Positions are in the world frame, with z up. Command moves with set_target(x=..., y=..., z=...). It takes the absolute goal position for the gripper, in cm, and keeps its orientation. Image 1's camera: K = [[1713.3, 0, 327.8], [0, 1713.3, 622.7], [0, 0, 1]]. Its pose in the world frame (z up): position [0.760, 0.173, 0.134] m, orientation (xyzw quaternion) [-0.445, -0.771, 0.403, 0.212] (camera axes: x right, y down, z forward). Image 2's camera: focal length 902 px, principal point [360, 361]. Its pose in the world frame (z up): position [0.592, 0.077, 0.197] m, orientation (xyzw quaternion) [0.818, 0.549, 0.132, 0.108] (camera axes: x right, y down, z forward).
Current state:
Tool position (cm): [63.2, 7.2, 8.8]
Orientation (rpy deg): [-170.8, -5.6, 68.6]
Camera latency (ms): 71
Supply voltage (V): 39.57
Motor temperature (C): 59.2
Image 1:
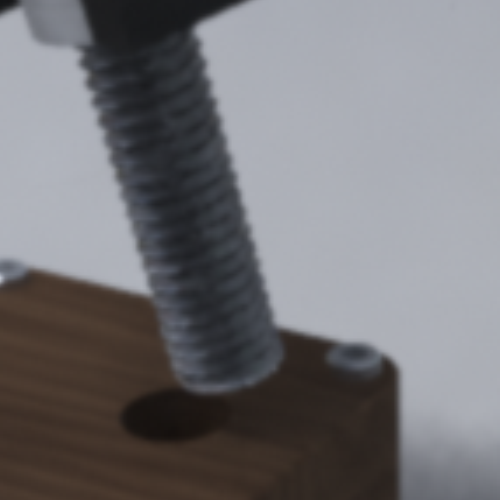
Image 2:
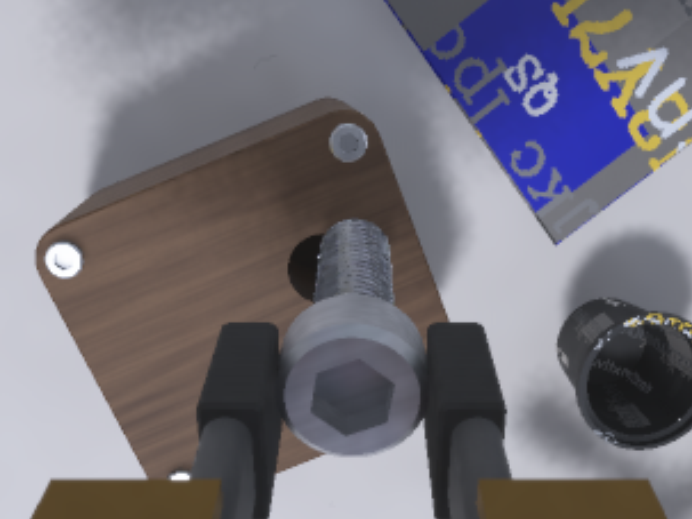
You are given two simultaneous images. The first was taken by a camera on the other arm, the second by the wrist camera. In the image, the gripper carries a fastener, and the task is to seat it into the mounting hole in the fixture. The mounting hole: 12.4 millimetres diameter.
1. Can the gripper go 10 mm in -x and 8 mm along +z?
set_target(x=62.2, y=7.2, z=9.6)
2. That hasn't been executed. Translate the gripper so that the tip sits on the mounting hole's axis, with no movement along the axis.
set_target(x=63.4, y=6.6, z=8.8)
